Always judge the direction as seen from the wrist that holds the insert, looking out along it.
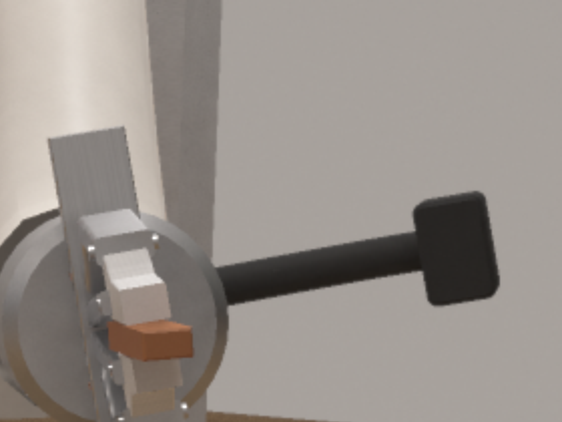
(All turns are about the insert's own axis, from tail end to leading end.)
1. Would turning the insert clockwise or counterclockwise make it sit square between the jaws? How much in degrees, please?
5.5° clockwise
